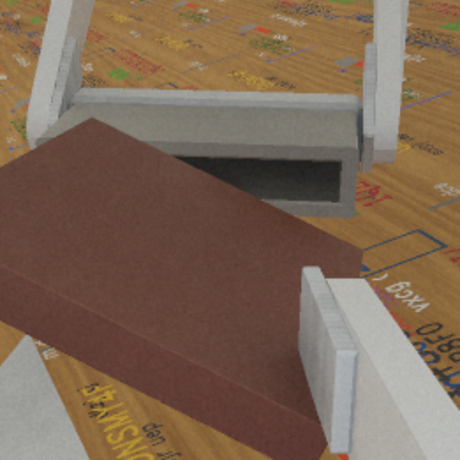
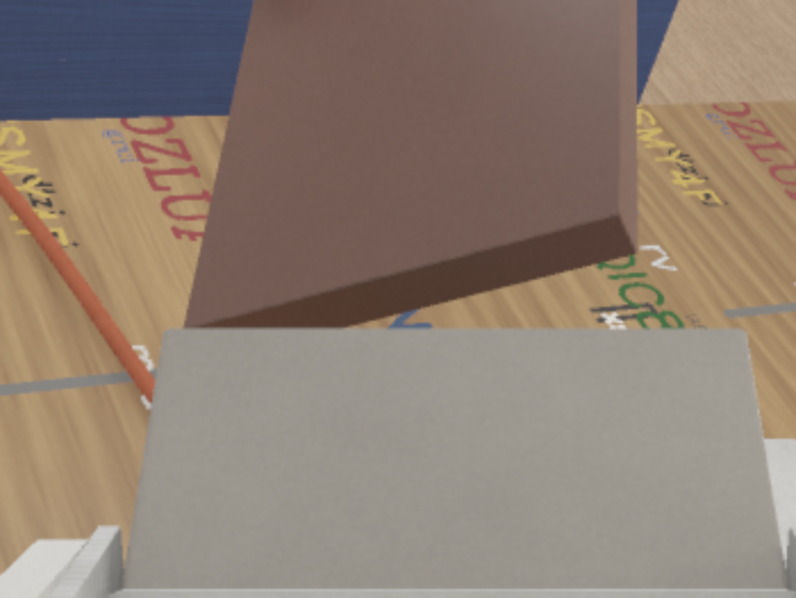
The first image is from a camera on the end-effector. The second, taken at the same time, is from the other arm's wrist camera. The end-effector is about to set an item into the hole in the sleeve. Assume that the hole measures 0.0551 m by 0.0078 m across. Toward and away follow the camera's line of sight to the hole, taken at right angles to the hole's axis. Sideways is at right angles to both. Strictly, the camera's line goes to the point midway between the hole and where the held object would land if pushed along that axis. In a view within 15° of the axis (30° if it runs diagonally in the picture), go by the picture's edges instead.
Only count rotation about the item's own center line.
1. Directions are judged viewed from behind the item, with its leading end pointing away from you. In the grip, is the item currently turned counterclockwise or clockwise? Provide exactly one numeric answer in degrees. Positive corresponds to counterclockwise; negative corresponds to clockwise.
-24
